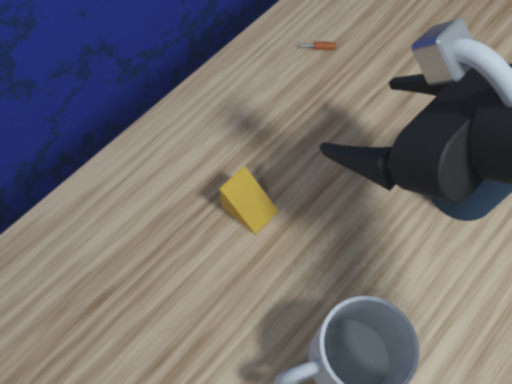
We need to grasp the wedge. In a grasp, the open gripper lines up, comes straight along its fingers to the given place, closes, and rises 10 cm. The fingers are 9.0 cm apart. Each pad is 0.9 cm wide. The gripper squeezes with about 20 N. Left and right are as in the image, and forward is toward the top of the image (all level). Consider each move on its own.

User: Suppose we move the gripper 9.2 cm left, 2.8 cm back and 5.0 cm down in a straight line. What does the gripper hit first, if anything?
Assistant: Nothing

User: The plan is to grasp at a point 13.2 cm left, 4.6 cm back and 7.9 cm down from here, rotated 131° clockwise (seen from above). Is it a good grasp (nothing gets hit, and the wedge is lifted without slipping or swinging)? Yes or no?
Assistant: No

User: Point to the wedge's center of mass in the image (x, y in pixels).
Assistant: [244, 199]

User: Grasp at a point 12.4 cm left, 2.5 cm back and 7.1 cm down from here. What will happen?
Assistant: It's held firmly, and lifts cleanly.
